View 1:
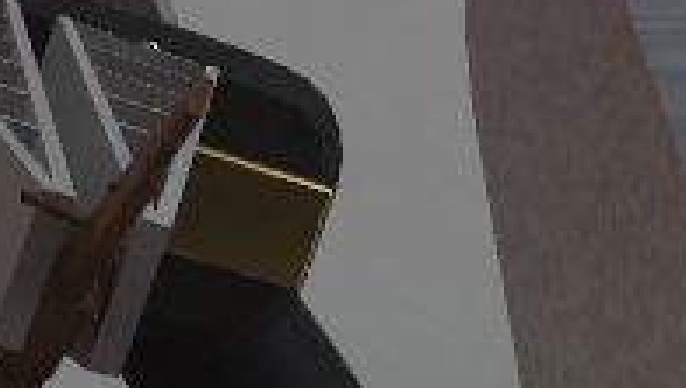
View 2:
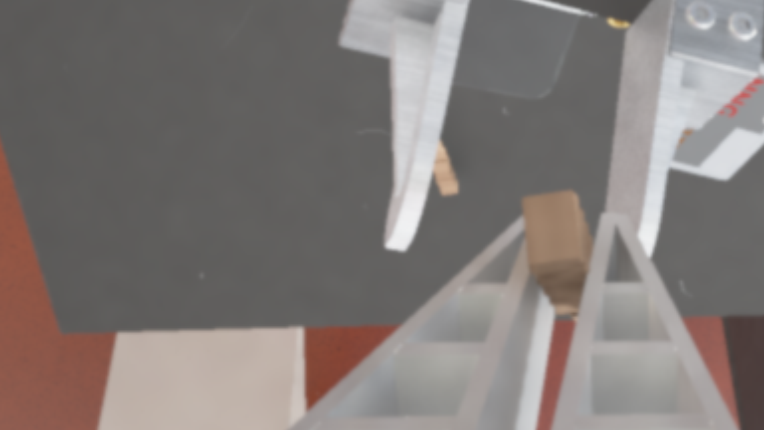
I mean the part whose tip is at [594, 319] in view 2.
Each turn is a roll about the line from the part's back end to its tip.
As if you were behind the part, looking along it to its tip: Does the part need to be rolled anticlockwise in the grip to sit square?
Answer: no

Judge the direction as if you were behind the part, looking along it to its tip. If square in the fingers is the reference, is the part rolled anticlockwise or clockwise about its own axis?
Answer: anticlockwise
